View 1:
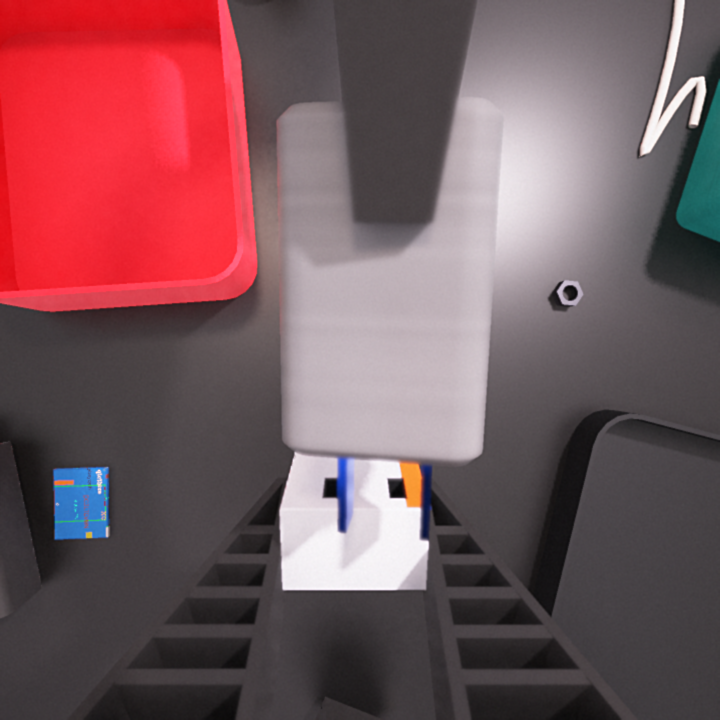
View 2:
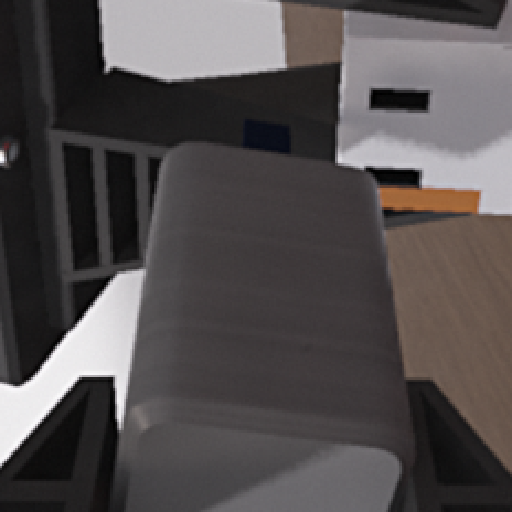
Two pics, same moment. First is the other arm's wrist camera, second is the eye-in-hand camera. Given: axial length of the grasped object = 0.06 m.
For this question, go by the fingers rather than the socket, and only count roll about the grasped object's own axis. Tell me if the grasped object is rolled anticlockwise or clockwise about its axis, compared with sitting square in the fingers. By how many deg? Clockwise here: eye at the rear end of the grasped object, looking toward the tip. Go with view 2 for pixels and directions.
Clockwise, 9°
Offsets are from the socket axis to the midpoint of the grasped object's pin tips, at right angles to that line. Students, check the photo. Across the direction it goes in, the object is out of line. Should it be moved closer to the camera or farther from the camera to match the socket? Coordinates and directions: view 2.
Closer
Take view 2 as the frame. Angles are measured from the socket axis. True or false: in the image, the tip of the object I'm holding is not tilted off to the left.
False
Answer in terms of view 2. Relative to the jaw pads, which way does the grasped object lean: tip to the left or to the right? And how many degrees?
0°
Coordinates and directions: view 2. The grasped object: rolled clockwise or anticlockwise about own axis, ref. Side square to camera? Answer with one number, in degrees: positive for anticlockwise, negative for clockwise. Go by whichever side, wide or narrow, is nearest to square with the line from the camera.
-9
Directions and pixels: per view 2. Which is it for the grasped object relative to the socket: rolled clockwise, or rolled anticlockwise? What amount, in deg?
Clockwise, 9°
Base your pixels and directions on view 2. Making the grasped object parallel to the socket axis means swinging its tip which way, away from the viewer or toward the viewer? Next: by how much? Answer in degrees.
0°
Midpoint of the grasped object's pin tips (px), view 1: (384,528)
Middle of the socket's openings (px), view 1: (364,487)
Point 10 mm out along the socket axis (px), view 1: (365,441)
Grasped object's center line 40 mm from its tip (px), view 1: (390,275)
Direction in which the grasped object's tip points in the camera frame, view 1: [-0.01, 0.98, 0.20]
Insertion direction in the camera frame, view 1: [-0.01, 0.96, 0.27]
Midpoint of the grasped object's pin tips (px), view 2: (258,163)
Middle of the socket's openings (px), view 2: (395,139)
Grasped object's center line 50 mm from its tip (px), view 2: (253,441)
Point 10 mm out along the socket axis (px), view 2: (397,180)
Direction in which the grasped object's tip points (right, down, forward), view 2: [-0.01, -0.51, 0.86]
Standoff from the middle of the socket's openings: 3.4 mm
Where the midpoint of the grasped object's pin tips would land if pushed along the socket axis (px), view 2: (260,150)
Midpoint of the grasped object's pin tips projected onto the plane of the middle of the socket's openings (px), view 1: (384,546)
